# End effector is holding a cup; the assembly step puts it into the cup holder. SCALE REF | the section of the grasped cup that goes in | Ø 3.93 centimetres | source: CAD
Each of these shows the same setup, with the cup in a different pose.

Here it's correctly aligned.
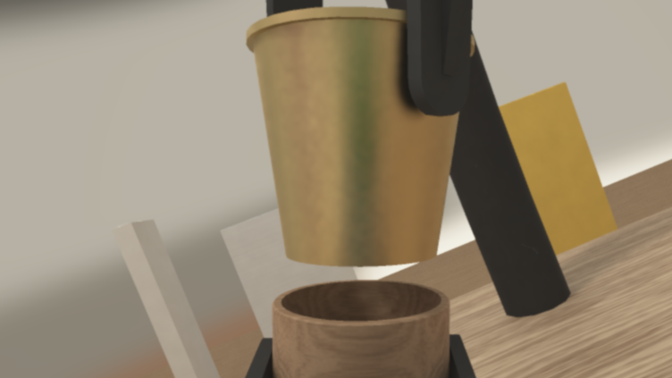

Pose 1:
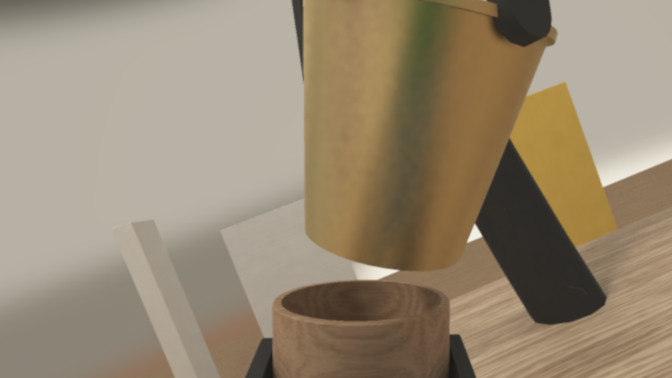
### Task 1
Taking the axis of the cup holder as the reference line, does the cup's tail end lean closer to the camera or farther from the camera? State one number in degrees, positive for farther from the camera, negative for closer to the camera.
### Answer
-12
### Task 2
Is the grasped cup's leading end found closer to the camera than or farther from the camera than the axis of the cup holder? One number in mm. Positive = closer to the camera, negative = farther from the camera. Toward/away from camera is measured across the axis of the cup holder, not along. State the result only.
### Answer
+7.0

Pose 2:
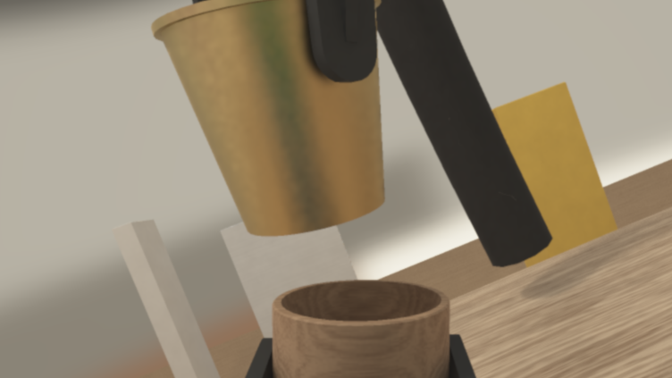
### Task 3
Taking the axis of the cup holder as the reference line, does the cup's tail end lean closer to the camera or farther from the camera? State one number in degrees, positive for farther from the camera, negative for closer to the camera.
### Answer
-9
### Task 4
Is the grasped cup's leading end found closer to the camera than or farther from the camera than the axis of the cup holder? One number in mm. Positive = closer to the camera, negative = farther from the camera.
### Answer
-12.6

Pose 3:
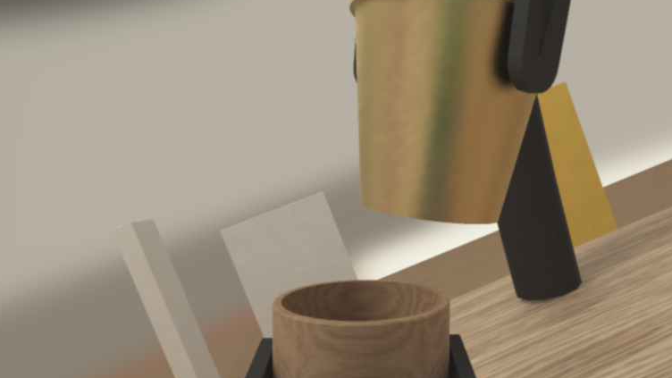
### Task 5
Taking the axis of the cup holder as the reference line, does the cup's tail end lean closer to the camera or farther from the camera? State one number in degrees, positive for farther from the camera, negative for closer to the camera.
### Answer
-3
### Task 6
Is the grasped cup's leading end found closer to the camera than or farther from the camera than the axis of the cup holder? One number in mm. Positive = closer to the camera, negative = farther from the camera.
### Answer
-11.3

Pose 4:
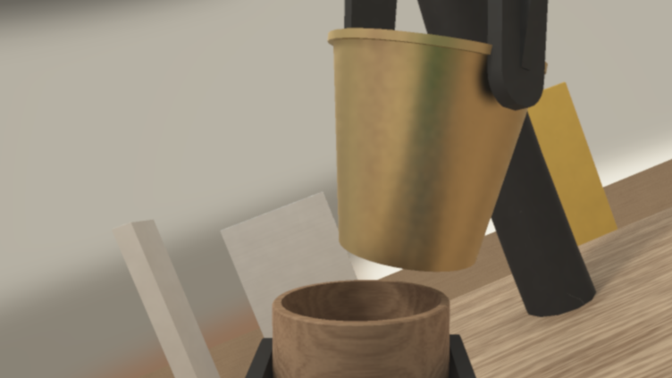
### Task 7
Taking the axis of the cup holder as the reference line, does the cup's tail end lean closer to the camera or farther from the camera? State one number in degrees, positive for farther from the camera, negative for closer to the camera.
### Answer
-8
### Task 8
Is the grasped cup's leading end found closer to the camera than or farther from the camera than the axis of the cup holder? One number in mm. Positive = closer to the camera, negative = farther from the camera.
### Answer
-9.9

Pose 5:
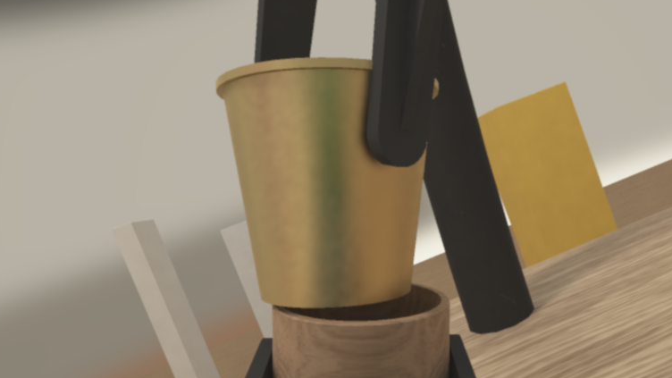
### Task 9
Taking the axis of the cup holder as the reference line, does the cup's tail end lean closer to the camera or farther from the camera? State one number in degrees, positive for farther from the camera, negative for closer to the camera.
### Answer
+3
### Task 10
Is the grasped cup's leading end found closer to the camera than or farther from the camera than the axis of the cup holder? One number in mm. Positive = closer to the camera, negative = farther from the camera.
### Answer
-1.7

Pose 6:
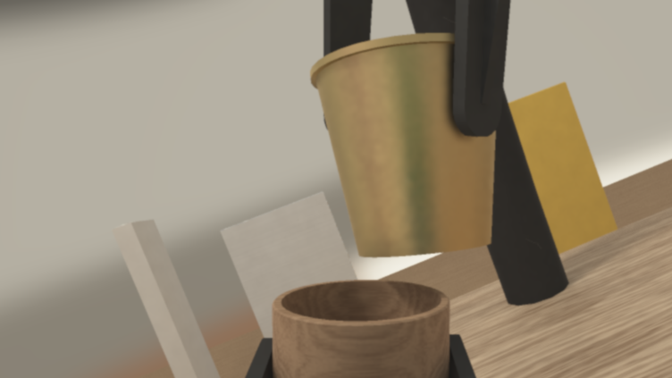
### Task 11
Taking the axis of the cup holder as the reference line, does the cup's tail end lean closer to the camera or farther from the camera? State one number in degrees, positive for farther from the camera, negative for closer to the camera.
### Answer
+4
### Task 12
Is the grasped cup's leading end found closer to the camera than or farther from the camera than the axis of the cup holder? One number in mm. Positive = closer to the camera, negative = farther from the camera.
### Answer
-16.4

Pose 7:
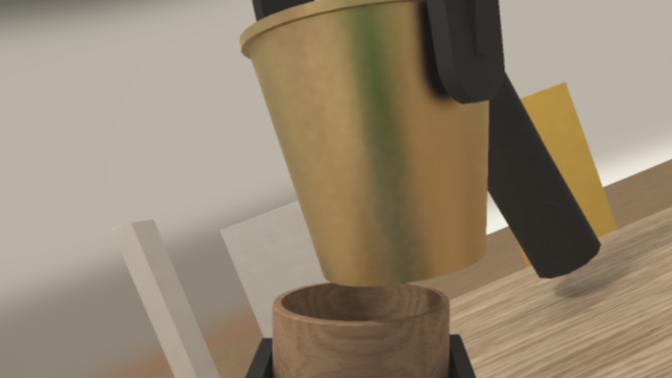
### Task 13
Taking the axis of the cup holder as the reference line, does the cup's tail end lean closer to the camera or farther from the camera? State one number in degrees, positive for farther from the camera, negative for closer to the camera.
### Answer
-4
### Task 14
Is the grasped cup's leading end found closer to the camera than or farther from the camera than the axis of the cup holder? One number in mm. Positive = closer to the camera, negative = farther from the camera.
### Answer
+11.4
